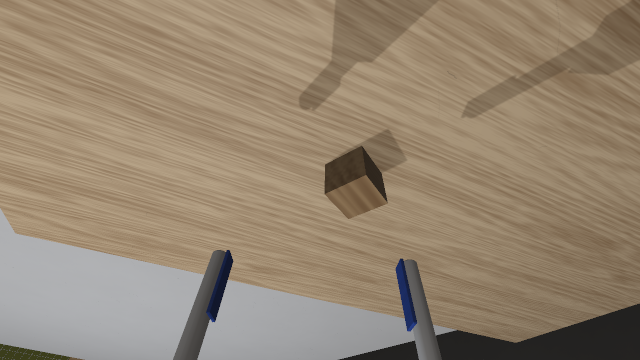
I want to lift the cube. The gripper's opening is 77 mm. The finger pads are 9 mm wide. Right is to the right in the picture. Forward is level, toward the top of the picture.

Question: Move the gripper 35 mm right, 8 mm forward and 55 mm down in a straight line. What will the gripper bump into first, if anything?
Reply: Nothing
